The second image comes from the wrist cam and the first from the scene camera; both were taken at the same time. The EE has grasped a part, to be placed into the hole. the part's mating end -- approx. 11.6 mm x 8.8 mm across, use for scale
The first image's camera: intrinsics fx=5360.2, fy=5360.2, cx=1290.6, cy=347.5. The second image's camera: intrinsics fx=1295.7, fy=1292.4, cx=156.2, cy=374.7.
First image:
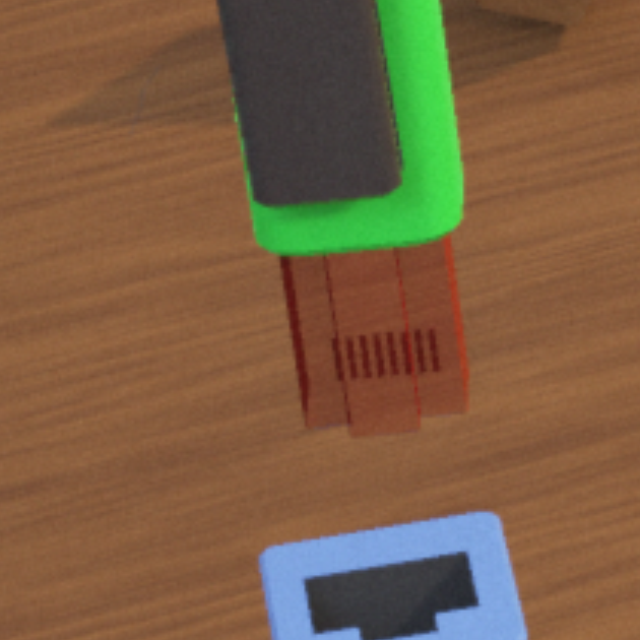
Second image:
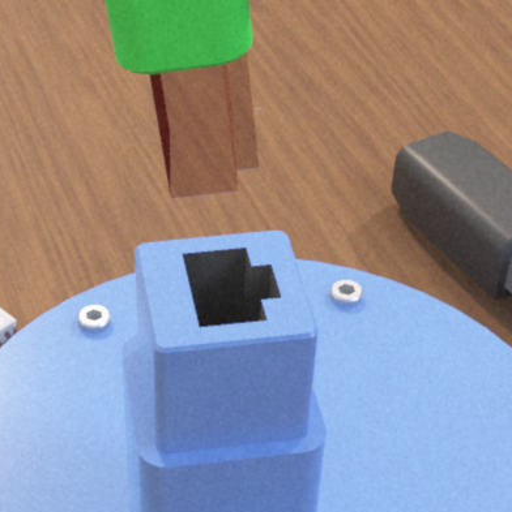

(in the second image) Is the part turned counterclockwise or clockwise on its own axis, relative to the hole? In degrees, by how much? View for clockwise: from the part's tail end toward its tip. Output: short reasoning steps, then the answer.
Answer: Across its tip, its midline runs from (159, 166) to (246, 155)
Matched to the hole, that would run from (160, 169) to (246, 152)
So it's rolled about 8° clockwise
Answer: clockwise, 8 degrees
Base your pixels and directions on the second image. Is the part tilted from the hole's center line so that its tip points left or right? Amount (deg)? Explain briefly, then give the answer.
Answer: Tip at (203, 160)
10 mm back along its center line: (190, 75)
If it were straight, that would be at (204, 74)
The difference has a component of 13.3 px left
At about 10.53 px/mm, that's 13.3 / 10.53 = 1.3 mm
Its tail end leans asin(1.3 / 10) = 7° that way, so its tip points right
Answer: right, 7 degrees
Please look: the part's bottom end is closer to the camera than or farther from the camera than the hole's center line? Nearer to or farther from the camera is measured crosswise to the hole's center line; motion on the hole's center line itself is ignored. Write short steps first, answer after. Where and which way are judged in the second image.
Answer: The second image: tip at (203, 160), hole at (223, 286)
The first image: tip at (388, 402), hole at (391, 592)
Let g be the gap along the axis, d the offset away from the second image's camera, and s the offset to the right in the second image
s ≈ -2.4 mm
In the second image it looks 12.5 mm out along the axis: 0.76 g + 0.66 d + 0.01 s = 12.5
In the first image it looks 1.8 mm across the axis (right is positive): 0.99 d - 0.14 s = 1.8
Solving: g = 15.2 mm, d = 1.5 mm
Answer: farther
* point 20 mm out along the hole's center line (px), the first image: (358, 369)
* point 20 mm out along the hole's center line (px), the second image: (227, 130)
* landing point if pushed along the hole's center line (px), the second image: (201, 277)
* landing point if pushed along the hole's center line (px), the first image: (412, 572)
